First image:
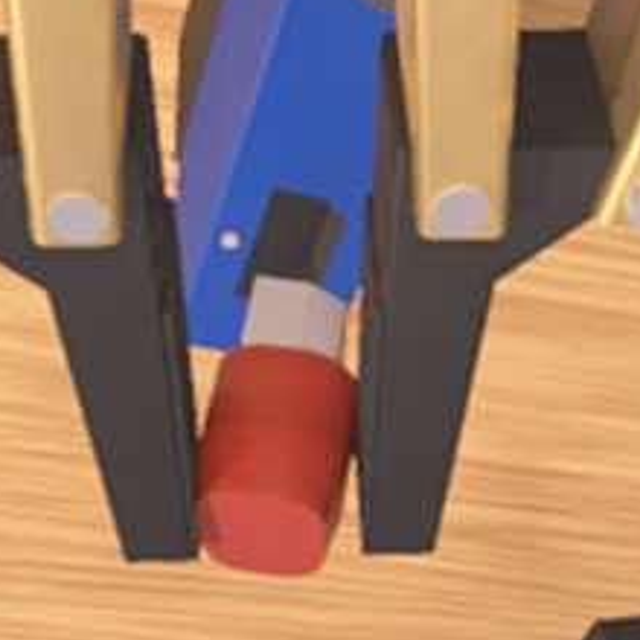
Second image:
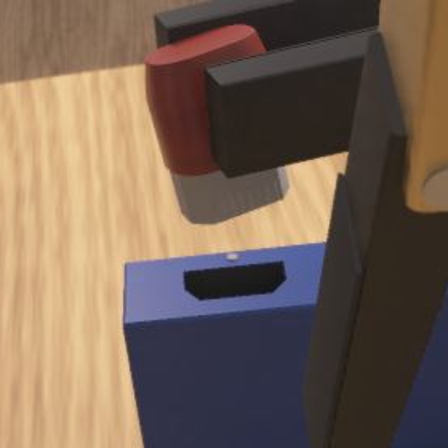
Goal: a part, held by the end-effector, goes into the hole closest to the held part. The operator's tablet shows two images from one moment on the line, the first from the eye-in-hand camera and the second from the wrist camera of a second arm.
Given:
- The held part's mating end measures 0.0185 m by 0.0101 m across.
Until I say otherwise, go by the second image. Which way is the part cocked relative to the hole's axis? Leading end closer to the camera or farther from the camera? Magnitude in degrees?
9° closer
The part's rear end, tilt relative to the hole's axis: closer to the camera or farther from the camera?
farther
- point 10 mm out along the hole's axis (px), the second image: (230, 233)
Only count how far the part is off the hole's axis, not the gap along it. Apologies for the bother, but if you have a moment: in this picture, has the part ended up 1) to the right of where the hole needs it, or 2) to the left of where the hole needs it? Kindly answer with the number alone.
1
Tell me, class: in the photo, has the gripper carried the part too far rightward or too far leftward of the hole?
It has carried it too far rightward.
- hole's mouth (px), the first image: (292, 252)
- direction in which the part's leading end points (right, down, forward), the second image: [0.25, 0.81, 0.52]
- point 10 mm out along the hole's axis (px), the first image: (294, 310)
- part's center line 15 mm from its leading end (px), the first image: (280, 439)
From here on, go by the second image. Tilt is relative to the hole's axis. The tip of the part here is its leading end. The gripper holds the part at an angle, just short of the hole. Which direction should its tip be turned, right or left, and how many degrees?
Left, 9 degrees
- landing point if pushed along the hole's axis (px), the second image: (245, 280)
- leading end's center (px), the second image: (239, 204)
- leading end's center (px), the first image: (302, 332)
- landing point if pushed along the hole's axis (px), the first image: (298, 241)
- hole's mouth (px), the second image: (234, 281)
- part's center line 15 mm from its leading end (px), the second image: (218, 120)
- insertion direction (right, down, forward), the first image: [-0.05, -0.82, 0.57]
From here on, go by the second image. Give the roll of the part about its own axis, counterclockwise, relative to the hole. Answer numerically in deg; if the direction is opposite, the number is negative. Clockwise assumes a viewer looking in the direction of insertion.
17
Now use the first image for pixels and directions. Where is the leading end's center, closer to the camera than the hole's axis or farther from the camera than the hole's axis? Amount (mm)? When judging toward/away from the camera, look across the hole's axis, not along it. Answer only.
2 mm closer
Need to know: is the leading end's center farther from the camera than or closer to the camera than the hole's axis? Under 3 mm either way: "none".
none
